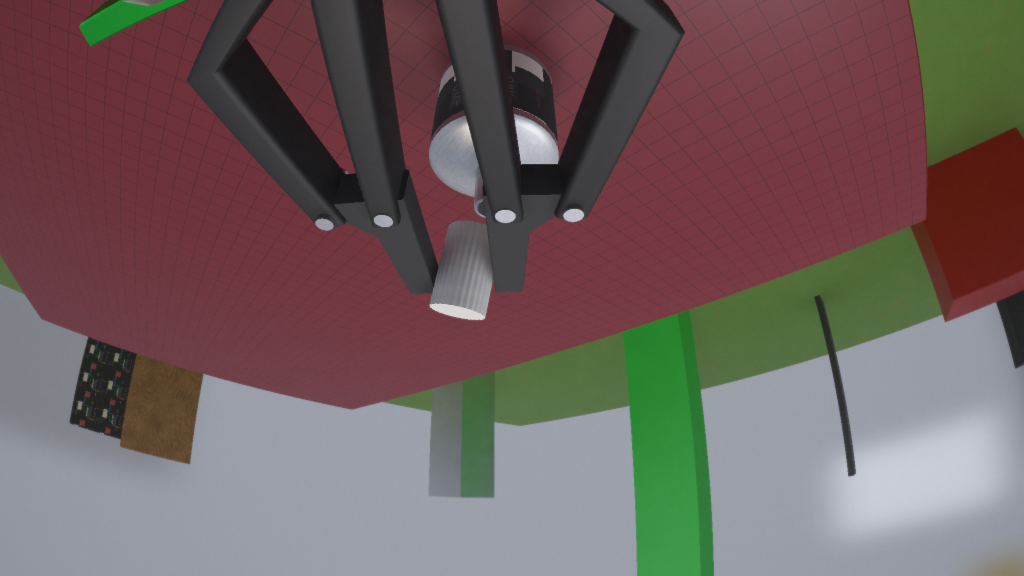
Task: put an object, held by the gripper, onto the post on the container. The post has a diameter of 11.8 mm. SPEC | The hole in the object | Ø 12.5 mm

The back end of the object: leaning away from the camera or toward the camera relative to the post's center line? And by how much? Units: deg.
11.4° away
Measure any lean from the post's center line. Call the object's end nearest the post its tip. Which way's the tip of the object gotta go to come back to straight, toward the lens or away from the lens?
Away
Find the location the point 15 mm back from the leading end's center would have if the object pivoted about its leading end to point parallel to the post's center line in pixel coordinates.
(473, 275)
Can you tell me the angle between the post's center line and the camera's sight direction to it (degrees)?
53.6
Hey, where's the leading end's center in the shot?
(475, 232)
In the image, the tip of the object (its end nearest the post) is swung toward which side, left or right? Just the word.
right
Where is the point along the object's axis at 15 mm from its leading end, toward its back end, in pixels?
(464, 277)
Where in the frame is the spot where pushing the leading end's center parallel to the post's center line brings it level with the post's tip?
(476, 207)
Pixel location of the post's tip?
(492, 208)
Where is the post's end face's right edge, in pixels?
(510, 209)
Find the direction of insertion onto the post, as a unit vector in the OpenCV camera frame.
[-0.01, -0.90, 0.44]
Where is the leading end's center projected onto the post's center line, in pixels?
(491, 233)
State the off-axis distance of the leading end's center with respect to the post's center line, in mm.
5.0
